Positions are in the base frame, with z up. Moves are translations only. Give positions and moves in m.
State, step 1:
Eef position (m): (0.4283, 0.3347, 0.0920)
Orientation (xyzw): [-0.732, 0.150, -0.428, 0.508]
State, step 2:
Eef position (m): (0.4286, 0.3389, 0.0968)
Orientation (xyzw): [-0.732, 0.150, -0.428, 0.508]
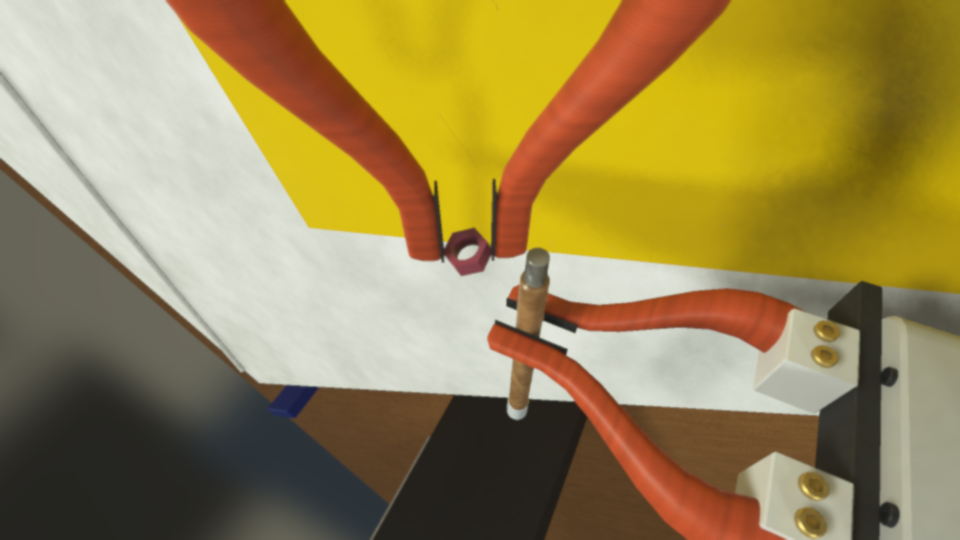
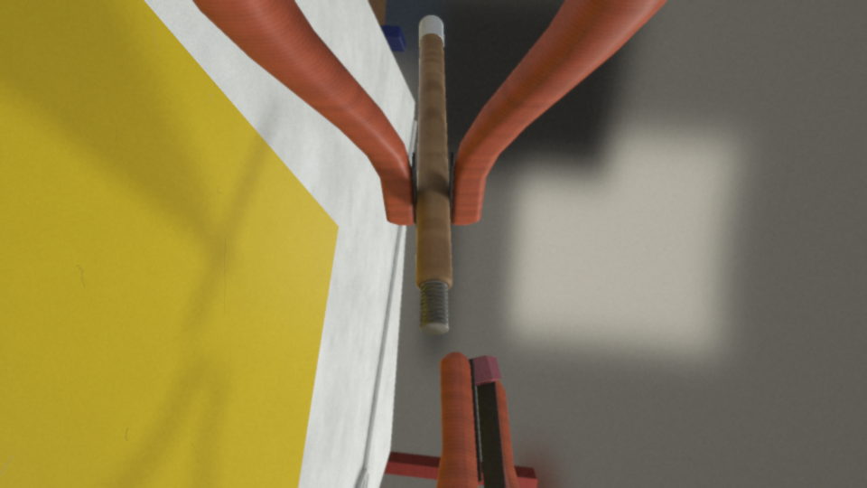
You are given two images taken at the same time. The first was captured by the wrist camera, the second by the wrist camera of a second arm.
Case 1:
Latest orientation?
[-0.732, 0.150, -0.428, 0.508]

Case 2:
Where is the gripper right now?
(0.4286, 0.3389, 0.0968)
